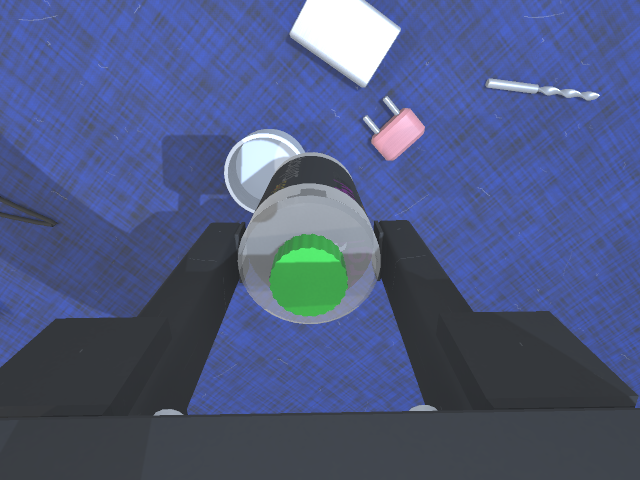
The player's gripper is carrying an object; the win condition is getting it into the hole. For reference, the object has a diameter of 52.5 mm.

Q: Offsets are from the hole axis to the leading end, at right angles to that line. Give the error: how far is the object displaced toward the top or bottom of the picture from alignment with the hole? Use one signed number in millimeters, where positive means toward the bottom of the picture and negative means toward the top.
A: +2 mm

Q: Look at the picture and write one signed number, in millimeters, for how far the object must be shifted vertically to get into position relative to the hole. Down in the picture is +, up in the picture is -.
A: -2 mm

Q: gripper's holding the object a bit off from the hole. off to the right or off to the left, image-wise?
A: to the right

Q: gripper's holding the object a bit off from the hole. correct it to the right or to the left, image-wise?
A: to the left
